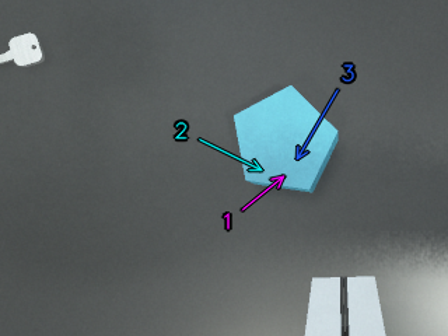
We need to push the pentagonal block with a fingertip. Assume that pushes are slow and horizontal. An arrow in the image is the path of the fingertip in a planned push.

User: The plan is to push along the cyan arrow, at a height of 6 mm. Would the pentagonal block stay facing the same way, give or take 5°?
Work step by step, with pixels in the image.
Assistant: The push goes from (199, 139) to (261, 170).
In the image, it goes mostly right.
The center of mass is at (286, 144).
The push's line passes below the center of mass.
Pushing right, below the center of mass, turns it counterclockwise.
Answer: No.
